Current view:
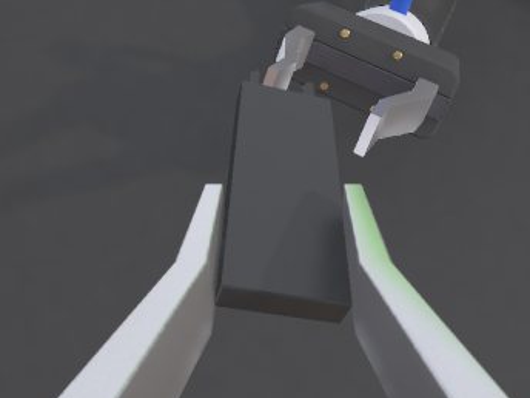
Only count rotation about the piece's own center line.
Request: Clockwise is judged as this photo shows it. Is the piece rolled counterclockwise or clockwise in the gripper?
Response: clockwise
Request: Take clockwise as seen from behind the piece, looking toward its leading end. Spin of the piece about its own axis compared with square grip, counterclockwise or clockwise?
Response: clockwise
